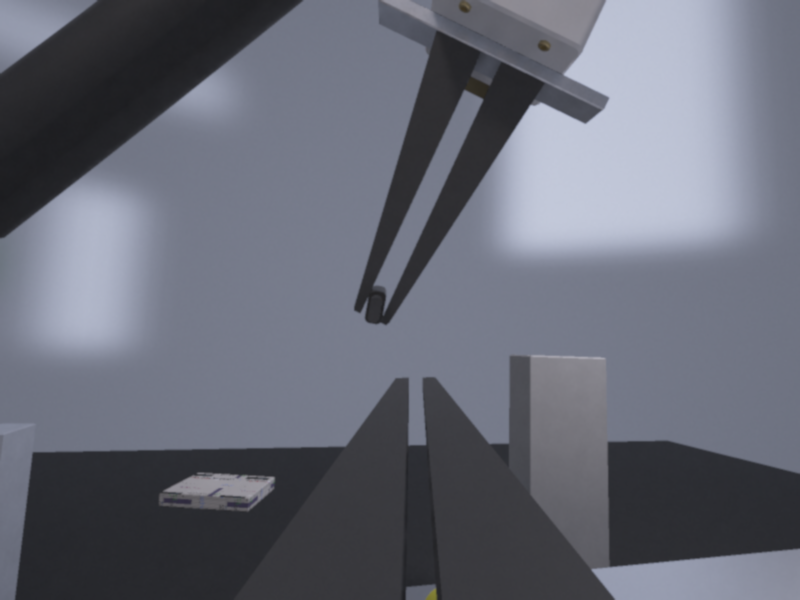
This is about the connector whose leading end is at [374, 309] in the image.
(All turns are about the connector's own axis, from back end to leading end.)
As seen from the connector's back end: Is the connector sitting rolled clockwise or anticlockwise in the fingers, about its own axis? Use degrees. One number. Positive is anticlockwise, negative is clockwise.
-14
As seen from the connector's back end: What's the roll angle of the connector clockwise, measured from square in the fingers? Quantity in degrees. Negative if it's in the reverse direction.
14
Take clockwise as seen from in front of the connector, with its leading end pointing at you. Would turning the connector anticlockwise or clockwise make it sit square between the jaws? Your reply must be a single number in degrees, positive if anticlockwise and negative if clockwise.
-14
